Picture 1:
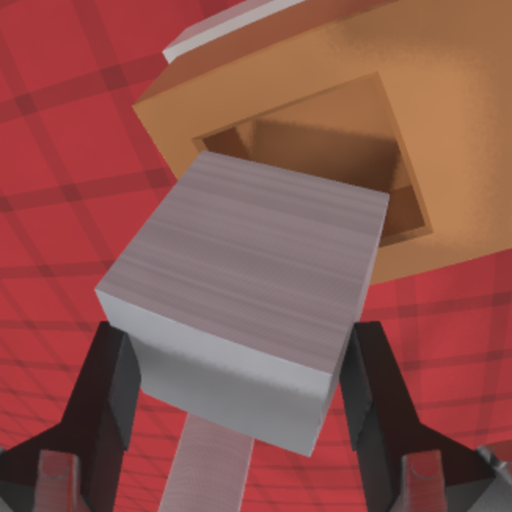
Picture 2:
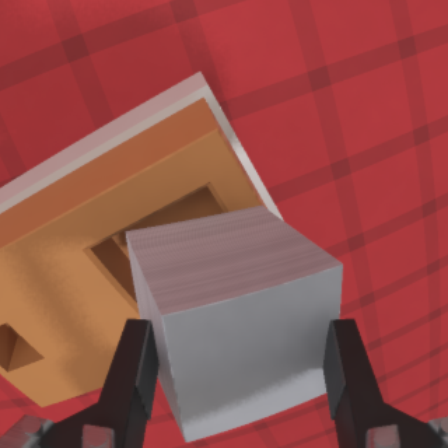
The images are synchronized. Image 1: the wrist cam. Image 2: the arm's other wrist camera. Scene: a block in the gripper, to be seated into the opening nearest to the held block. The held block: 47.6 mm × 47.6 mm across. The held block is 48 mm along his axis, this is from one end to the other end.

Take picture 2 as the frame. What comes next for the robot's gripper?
Tilt the block's back end 13° left and 6° to the far side, pivoting on its leading end. Roll it 27° counterclockwise, as seen from its back end. Shift the block 6.6 mm left and 6.3 mm to the far side. Then slide it straight in.
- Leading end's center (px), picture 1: x=289, y=237
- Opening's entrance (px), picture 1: x=318, y=187
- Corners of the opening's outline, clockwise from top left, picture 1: x=199, y=142, x=373, y=80, x=426, y=230, x=274, y=268
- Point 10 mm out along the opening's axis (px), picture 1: x=316, y=208
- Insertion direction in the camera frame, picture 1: [0.19, -0.56, 0.81]
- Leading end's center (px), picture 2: x=202, y=279
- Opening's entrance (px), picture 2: x=182, y=269
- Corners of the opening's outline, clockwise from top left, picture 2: x=89, y=251, x=208, y=188, x=268, y=281, x=162, y=333
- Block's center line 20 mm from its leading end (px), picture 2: x=223, y=309
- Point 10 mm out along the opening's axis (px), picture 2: x=184, y=285
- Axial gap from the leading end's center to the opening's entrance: 15.6 mm
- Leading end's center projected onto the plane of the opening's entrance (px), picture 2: x=197, y=254
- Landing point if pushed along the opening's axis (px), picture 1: x=295, y=203

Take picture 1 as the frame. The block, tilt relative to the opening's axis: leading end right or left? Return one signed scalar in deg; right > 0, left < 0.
12
